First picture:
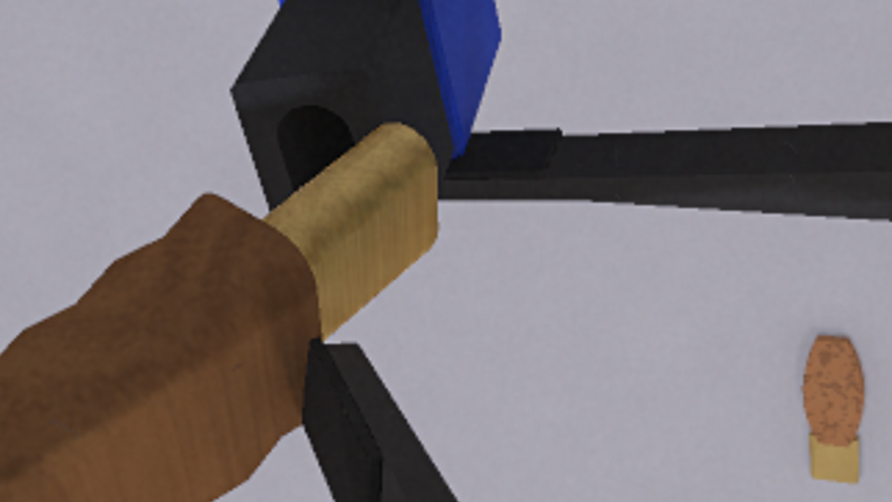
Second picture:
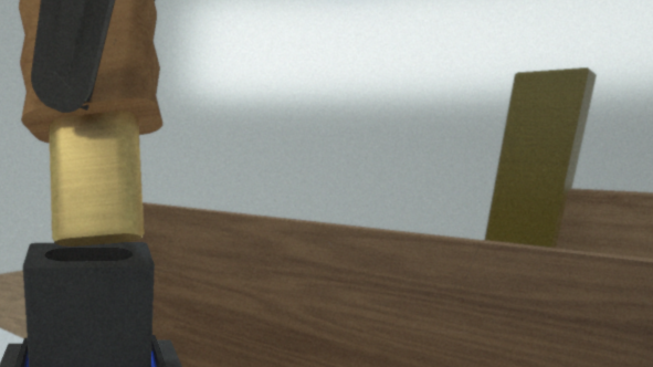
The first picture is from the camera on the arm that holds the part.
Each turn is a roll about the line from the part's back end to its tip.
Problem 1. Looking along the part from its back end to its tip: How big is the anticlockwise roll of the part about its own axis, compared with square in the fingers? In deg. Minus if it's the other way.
17
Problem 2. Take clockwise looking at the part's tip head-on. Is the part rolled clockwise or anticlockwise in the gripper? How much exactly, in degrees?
clockwise, 17°
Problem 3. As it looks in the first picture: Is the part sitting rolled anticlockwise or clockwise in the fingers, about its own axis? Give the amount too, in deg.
anticlockwise, 17°
